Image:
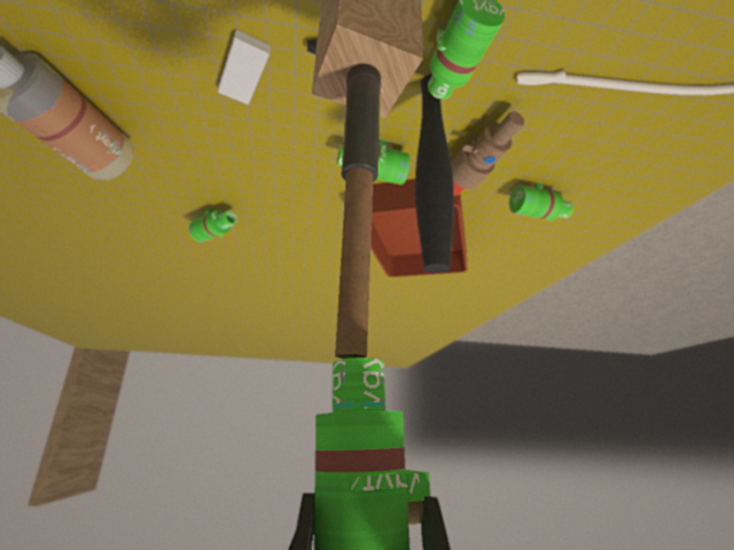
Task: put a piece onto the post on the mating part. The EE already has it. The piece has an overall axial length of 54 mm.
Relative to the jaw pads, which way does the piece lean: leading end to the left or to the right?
left

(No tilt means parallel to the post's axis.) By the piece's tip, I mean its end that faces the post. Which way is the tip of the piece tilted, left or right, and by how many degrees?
Left, 4 degrees

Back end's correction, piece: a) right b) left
b

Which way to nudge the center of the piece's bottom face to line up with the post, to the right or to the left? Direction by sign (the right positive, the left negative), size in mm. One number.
-2

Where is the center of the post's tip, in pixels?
[350, 356]

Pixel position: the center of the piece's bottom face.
[358, 362]

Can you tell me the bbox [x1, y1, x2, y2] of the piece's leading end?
[332, 357, 383, 366]

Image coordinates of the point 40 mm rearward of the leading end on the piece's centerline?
[361, 513]

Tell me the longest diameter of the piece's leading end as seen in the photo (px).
51 px

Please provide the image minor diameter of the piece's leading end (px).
9 px

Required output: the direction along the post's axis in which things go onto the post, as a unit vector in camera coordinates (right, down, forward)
[0.03, -0.93, 0.37]

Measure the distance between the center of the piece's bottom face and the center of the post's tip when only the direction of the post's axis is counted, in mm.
2 mm

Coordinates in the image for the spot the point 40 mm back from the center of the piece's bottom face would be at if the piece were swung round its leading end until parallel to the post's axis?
[351, 513]

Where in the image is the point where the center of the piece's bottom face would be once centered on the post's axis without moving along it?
[350, 362]
